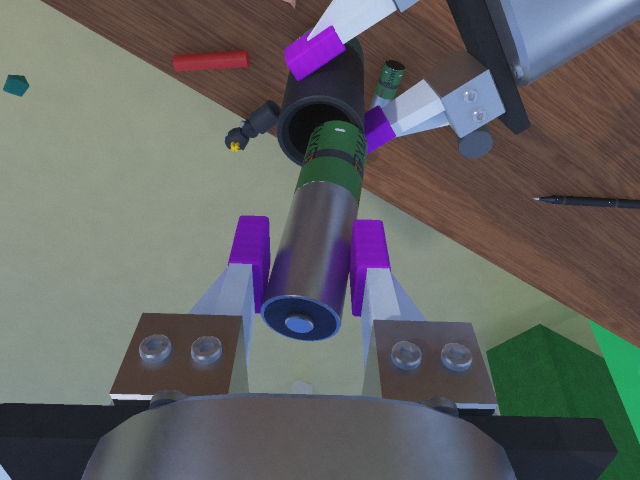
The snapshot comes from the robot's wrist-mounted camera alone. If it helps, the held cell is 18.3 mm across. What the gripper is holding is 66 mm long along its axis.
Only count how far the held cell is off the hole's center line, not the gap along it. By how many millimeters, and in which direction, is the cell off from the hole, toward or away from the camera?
1.9 mm away from the camera
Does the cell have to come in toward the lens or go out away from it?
in
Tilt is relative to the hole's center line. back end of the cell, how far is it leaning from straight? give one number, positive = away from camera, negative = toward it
+2.7°
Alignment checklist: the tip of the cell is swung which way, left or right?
right
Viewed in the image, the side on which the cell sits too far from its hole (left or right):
Right
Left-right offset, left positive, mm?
-5.8 mm
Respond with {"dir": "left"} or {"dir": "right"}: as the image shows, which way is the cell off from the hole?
{"dir": "right"}
